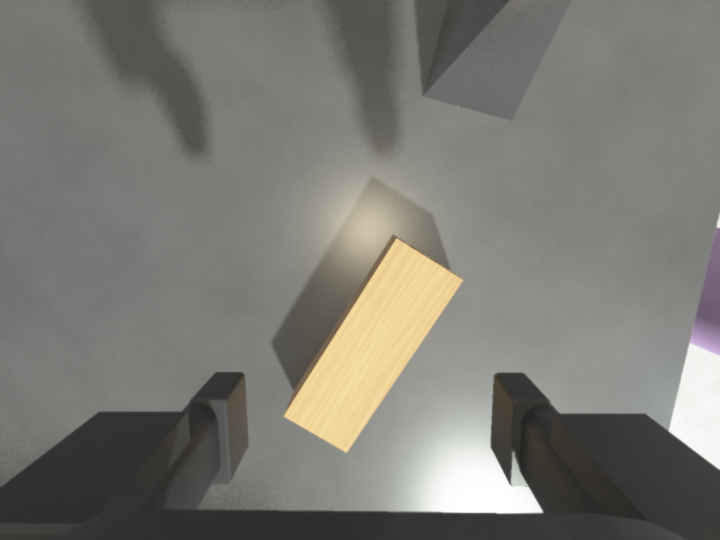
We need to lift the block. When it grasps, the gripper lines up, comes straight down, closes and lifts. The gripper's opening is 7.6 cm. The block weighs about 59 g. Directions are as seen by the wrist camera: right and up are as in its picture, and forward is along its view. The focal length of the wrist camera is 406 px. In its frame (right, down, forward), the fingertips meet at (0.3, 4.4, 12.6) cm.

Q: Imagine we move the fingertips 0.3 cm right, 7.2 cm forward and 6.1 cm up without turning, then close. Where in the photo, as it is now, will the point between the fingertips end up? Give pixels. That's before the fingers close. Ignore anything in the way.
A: (371, 234)

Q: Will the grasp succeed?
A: No

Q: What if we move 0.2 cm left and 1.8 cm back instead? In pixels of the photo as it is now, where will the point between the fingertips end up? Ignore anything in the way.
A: (363, 434)

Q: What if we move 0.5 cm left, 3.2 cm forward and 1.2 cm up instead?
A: (355, 352)

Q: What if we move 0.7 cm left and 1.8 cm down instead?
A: (345, 467)

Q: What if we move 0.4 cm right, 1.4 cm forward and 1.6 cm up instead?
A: (379, 351)

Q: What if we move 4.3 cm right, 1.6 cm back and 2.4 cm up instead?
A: (527, 342)

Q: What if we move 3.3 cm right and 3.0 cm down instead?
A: (475, 507)

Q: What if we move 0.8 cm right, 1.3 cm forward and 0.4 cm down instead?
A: (390, 407)
